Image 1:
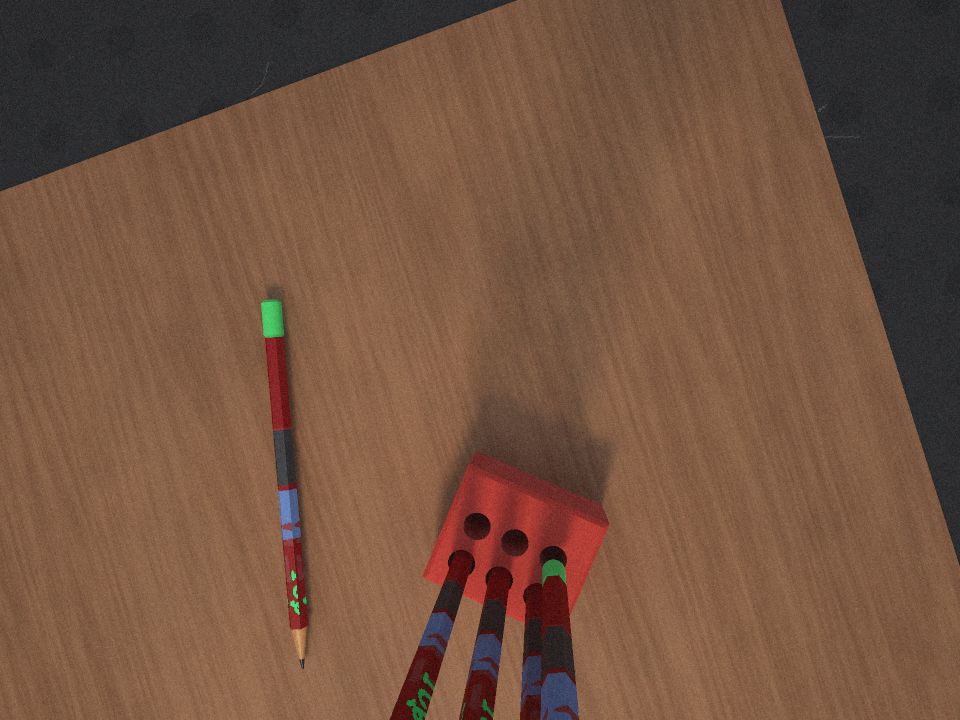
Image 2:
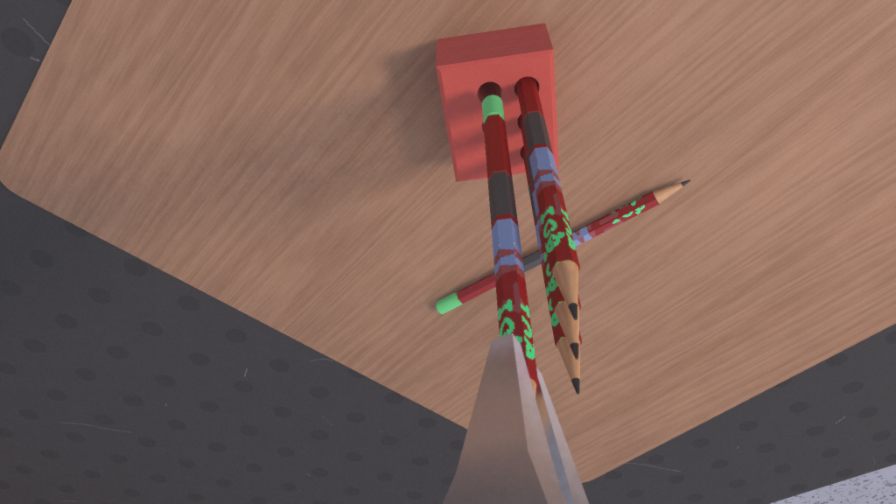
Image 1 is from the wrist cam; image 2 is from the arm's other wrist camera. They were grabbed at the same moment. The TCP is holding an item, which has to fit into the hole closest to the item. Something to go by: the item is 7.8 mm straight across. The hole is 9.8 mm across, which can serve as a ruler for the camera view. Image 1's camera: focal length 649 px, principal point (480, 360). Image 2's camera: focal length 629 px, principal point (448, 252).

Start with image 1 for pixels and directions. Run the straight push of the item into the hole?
Yes. It's lined up and straight, so slide it straight in.
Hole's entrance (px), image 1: (552, 559)
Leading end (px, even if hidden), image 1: (553, 570)
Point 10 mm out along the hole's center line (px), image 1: (553, 569)
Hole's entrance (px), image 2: (489, 93)
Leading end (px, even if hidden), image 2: (492, 103)
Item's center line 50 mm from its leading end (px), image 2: (499, 177)
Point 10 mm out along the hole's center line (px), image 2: (491, 105)
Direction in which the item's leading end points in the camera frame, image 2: [0.00, -0.65, 0.76]
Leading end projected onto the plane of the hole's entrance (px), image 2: (491, 92)
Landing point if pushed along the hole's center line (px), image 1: (552, 561)
